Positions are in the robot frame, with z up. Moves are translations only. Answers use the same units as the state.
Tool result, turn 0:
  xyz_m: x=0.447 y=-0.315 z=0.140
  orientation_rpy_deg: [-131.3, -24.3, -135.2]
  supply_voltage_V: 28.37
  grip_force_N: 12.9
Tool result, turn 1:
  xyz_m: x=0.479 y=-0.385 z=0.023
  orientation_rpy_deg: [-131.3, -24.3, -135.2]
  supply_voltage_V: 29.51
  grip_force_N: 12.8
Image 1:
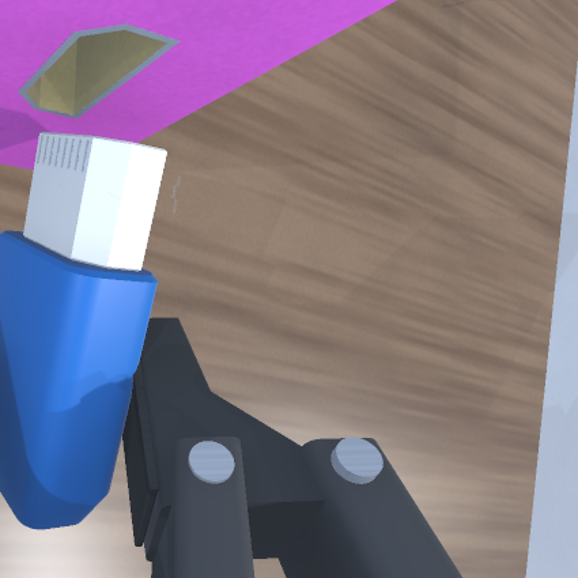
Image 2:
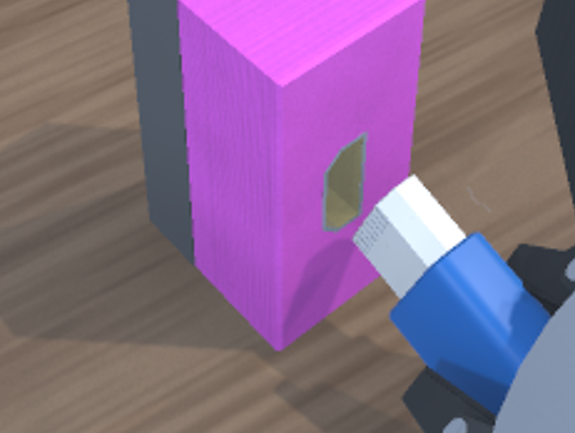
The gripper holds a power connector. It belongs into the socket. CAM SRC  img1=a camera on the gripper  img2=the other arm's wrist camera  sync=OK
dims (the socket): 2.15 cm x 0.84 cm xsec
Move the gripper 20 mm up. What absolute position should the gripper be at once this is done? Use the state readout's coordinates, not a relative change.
x=0.479 y=-0.385 z=0.043
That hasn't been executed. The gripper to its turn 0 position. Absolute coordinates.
x=0.447 y=-0.315 z=0.140
